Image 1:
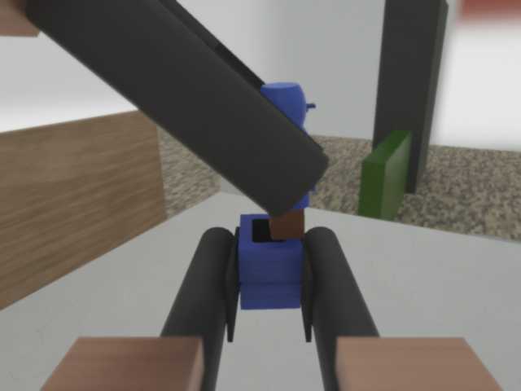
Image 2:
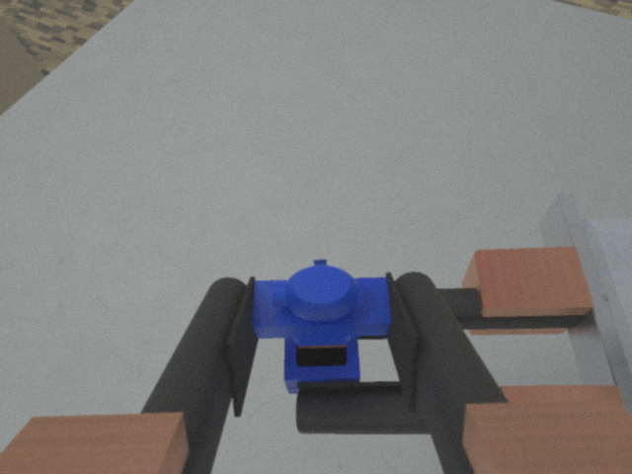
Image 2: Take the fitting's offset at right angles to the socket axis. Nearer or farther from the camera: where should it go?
nearer
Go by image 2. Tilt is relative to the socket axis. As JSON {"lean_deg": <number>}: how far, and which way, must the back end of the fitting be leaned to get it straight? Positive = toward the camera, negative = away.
{"lean_deg": -3}
